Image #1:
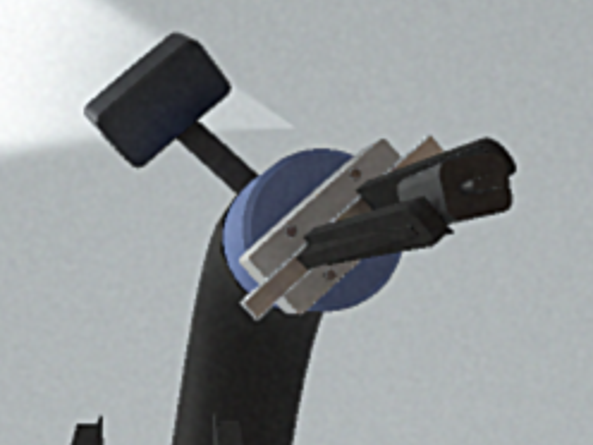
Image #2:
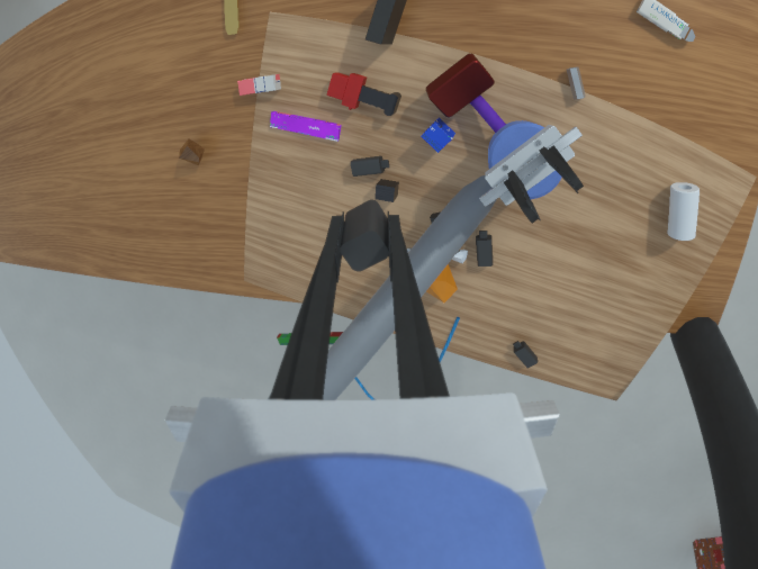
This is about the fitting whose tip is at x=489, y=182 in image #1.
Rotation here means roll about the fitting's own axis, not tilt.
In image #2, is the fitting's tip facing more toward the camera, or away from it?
Away
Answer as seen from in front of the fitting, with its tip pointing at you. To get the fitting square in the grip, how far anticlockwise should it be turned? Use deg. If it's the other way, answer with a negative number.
29
